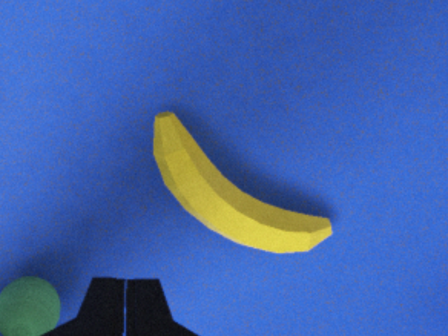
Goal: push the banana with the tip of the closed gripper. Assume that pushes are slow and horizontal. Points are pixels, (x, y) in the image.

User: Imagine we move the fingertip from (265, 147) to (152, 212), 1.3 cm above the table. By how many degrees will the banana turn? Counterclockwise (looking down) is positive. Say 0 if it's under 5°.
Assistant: 49

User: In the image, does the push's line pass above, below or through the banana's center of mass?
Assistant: Above it

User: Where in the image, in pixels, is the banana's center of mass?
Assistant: (231, 202)
